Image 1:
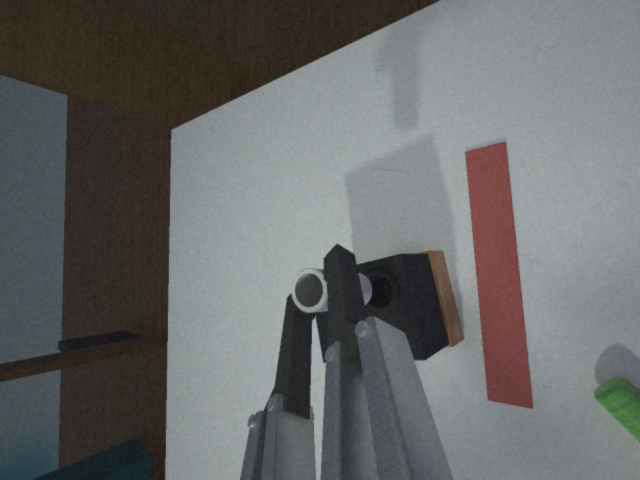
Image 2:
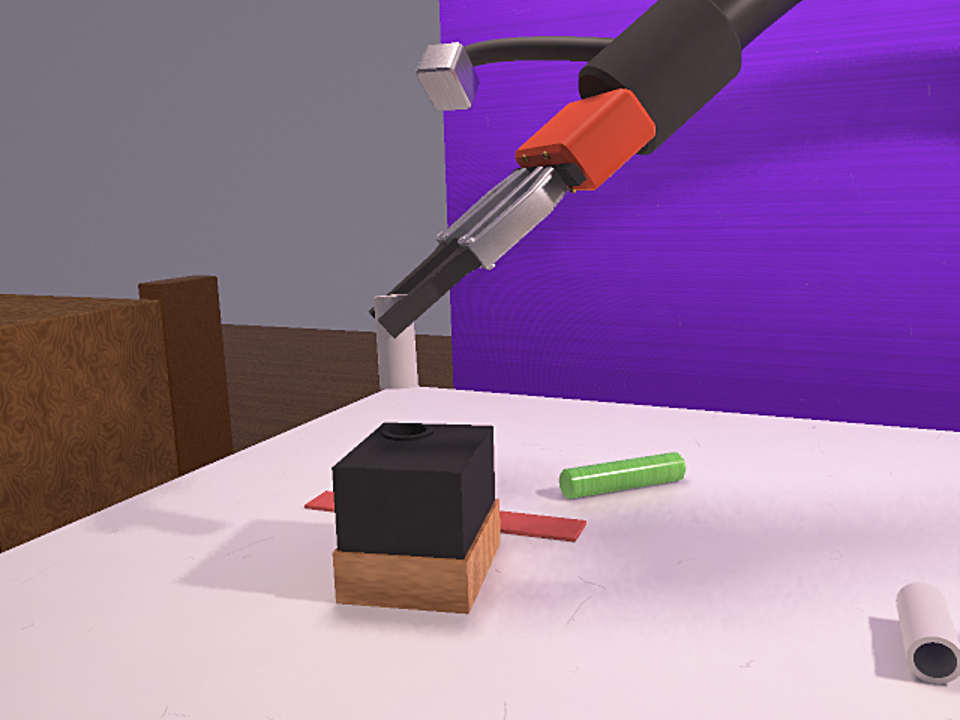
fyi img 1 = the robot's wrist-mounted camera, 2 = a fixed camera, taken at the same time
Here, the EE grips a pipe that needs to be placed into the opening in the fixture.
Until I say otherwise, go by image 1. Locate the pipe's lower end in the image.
(355, 290)
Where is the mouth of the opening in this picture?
(378, 292)
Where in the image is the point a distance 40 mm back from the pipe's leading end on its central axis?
(319, 290)
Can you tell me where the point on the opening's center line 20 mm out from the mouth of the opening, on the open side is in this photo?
(361, 295)
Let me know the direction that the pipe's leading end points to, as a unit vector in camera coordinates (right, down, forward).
[0.53, 0.12, 0.84]
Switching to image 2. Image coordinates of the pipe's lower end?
(399, 387)
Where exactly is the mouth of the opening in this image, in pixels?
(407, 430)
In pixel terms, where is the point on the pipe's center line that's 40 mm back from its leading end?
(394, 313)
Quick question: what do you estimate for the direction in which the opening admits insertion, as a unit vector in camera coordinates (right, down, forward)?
[0.03, 0.98, 0.20]
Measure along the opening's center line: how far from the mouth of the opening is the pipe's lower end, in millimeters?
24 mm
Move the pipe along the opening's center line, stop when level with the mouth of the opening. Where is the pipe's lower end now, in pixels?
(401, 430)
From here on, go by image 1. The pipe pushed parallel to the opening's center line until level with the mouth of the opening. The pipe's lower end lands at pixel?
(376, 287)
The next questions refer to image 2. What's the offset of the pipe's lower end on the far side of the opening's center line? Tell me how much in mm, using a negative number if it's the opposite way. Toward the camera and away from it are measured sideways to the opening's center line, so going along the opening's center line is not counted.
0
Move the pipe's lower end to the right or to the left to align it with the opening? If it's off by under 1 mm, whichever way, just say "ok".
right
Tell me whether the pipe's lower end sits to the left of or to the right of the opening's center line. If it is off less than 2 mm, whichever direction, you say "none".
left
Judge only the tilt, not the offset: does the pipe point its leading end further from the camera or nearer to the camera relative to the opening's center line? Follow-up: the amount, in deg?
nearer, 9°
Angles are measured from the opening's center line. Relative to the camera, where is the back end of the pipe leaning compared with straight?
Away from the camera
